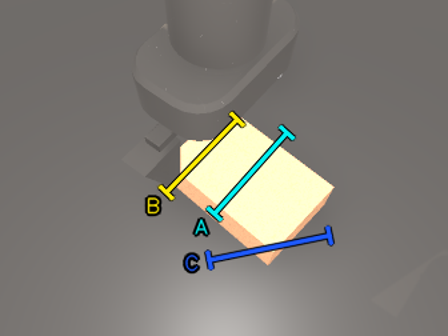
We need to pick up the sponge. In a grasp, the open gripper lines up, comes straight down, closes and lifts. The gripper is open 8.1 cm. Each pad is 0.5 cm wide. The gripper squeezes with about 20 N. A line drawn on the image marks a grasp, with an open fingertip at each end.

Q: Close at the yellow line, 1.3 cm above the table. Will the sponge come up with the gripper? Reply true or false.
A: true
